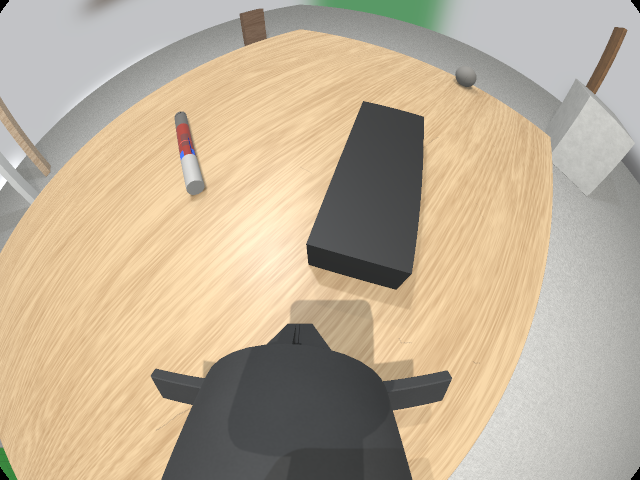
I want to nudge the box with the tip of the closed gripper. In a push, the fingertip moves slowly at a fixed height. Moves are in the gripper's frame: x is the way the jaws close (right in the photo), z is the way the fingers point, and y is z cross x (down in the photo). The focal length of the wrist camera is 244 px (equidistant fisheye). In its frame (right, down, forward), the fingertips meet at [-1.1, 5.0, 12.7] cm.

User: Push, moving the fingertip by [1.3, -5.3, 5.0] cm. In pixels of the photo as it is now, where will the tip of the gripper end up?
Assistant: [320, 218]

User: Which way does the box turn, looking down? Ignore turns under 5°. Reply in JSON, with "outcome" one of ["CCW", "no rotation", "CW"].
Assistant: {"outcome": "CW"}

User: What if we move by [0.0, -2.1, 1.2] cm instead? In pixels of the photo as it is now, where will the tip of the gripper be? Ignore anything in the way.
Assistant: [299, 288]

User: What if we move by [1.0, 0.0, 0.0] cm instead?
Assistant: [318, 331]
